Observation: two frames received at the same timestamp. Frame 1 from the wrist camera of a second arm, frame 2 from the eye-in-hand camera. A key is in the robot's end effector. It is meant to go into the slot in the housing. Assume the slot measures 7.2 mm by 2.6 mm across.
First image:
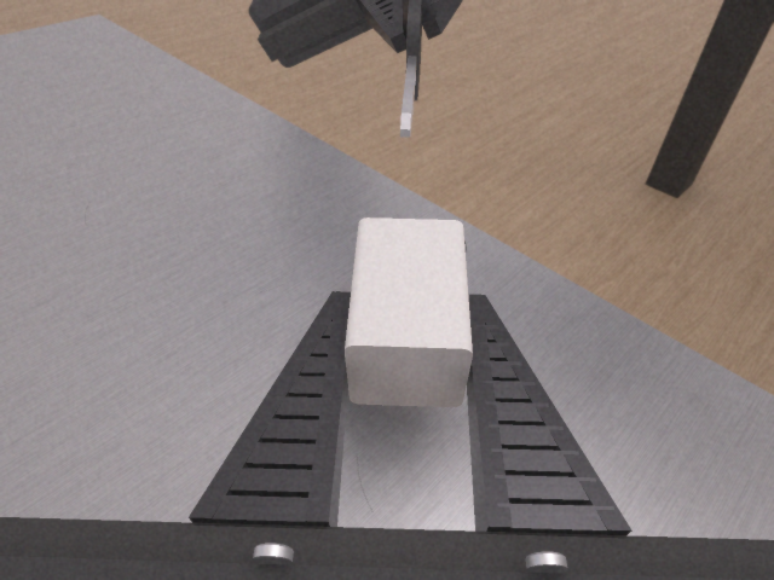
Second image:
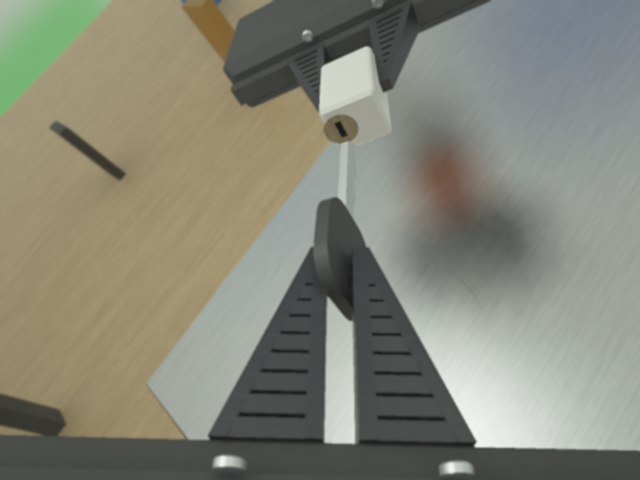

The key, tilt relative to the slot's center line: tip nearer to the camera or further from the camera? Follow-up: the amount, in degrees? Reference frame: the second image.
1° nearer
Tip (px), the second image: (349, 144)
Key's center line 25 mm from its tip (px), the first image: (410, 79)
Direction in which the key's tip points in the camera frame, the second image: [0.06, -0.76, 0.64]
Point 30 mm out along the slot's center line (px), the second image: (341, 184)
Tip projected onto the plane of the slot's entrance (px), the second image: (348, 97)
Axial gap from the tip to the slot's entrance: 27.0 mm
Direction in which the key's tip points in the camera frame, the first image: [-0.08, 0.76, -0.65]
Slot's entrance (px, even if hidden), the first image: (436, 249)
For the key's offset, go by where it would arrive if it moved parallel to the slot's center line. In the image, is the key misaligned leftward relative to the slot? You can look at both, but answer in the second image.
No
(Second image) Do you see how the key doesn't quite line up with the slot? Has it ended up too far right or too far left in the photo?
It's ended up too far right.
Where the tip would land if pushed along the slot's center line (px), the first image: (402, 209)
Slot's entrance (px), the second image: (341, 129)
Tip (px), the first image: (405, 133)
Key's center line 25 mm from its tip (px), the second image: (347, 202)
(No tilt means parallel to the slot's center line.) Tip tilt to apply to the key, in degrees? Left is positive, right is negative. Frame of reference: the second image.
+2°
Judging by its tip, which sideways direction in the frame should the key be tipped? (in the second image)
Left
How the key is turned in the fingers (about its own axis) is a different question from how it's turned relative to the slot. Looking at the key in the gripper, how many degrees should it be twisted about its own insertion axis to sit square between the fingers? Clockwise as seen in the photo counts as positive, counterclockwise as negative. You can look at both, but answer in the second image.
25°
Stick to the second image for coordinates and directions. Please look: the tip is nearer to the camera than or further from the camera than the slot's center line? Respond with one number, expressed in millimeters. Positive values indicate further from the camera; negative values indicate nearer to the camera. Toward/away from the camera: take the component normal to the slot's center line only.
-13.2
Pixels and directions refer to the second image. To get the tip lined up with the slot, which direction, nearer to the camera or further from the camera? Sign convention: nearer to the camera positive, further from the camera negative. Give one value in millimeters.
-13.2
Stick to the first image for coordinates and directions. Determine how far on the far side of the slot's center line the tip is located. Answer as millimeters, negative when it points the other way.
-11.4
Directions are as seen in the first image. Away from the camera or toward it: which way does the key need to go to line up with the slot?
away
